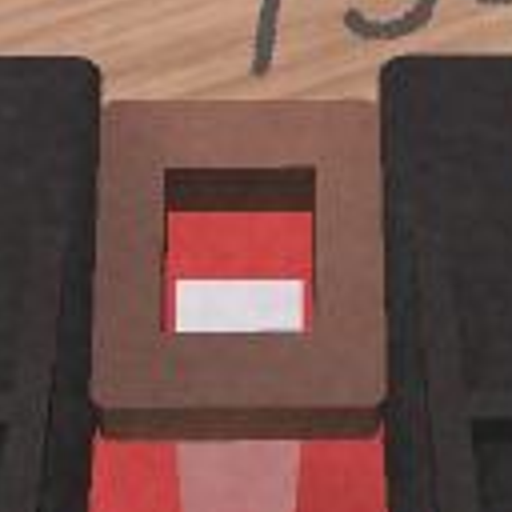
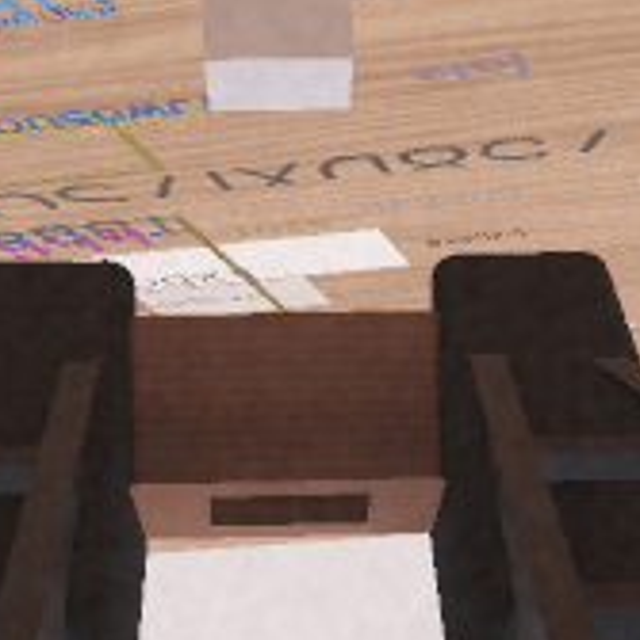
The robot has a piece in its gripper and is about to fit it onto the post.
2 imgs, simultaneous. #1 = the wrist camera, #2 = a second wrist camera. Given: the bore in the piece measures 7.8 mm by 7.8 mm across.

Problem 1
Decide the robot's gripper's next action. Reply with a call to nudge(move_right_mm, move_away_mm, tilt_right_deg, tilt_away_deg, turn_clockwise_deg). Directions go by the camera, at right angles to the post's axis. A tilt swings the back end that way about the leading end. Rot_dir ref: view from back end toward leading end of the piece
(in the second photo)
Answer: nudge(0.0, 0.2, 0, 0, 0)
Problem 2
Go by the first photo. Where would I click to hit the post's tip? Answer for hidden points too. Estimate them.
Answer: (239, 348)
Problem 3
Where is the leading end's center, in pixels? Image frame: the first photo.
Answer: (239, 289)
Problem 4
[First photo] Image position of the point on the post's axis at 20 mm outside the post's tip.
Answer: (239, 254)
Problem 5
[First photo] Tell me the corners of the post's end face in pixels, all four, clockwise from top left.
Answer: (177, 280), (301, 280), (302, 418), (174, 419)
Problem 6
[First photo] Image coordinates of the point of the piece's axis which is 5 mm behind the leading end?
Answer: (239, 264)
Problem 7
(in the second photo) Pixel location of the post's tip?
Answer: (279, 85)
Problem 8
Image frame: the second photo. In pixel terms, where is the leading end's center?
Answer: (285, 349)
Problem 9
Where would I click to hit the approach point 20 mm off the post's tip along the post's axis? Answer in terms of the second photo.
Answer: (288, 470)
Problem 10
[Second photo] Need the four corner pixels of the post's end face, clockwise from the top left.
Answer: (204, 60), (352, 58), (349, 108), (209, 110)
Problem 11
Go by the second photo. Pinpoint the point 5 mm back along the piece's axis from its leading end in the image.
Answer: (287, 448)
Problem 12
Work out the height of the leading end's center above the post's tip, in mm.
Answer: 13.9
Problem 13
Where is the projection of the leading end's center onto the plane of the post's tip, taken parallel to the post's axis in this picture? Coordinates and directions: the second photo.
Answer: (279, 83)
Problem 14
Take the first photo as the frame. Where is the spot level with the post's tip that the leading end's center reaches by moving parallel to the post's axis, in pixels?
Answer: (239, 352)
